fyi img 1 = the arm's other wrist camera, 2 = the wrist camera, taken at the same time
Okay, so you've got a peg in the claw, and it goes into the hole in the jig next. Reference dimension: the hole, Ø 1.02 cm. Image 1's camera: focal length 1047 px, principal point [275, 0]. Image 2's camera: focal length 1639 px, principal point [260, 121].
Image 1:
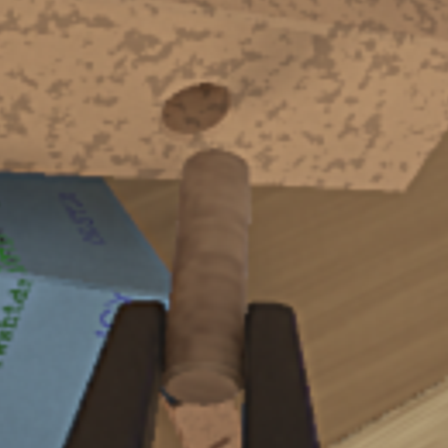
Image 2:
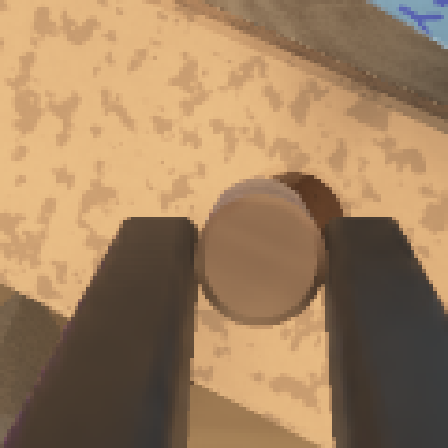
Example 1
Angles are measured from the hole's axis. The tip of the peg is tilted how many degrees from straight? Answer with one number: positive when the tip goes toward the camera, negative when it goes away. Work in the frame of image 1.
-4°
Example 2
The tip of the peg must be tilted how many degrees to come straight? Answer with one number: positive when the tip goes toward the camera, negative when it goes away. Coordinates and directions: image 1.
+4°
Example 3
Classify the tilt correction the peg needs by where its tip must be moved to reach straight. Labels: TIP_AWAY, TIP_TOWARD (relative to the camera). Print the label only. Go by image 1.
TIP_TOWARD
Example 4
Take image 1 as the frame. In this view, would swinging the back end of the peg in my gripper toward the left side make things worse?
Yes
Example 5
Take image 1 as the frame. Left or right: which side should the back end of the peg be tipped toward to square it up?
Right
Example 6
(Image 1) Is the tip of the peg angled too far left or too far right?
Too far right
